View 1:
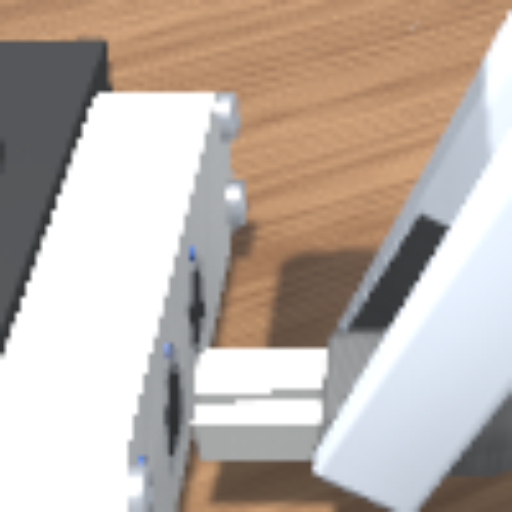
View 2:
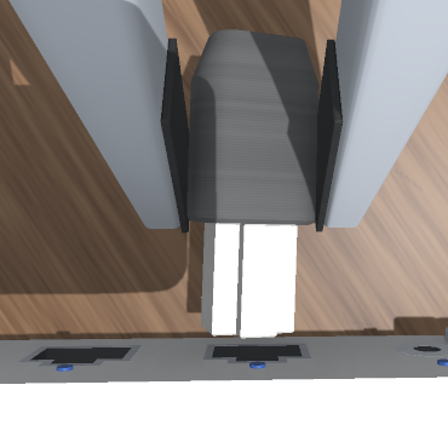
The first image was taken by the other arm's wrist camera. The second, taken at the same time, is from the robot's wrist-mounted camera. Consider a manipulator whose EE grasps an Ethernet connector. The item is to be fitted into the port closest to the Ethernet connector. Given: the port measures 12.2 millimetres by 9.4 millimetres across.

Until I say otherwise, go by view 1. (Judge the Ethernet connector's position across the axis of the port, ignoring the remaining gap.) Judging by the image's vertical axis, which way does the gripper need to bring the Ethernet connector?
Down

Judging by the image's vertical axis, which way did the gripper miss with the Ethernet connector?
Up

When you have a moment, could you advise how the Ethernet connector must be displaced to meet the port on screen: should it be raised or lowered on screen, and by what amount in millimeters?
Lowered, 1 mm

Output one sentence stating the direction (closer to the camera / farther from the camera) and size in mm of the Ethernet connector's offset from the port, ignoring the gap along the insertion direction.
The Ethernet connector is 1 mm farther from the camera.

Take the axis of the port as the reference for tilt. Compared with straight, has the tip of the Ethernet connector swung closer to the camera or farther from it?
farther
